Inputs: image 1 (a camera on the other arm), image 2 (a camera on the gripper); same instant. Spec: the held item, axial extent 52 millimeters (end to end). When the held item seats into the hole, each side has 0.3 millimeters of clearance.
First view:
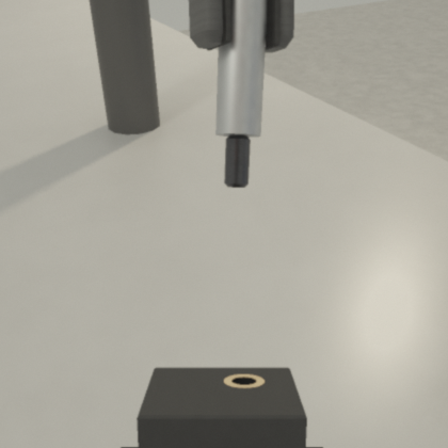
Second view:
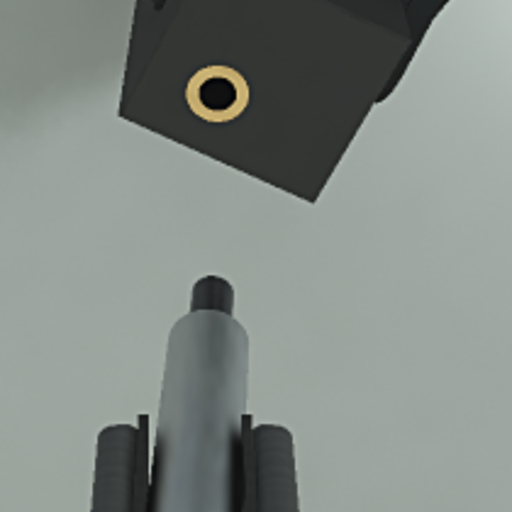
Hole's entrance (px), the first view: (244, 381)
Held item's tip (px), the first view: (236, 187)
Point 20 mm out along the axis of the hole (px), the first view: (245, 299)
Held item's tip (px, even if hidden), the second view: (213, 290)
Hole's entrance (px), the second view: (217, 93)
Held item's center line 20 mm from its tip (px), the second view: (204, 393)
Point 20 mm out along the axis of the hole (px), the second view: (216, 159)
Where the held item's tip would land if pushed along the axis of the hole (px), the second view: (217, 121)
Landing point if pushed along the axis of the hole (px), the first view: (234, 375)
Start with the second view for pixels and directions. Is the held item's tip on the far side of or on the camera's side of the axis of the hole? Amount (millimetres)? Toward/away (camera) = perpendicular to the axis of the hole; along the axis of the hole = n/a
4.9 mm to the far side
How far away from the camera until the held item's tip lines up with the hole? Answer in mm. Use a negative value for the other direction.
-4.9
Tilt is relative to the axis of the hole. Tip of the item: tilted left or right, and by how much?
Right by 2.2°
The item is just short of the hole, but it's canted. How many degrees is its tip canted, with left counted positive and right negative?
-2.2°
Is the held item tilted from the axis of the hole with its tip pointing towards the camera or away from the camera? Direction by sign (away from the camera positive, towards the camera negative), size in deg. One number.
0.0
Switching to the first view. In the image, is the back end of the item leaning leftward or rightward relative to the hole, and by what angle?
Rightward, 1.9°
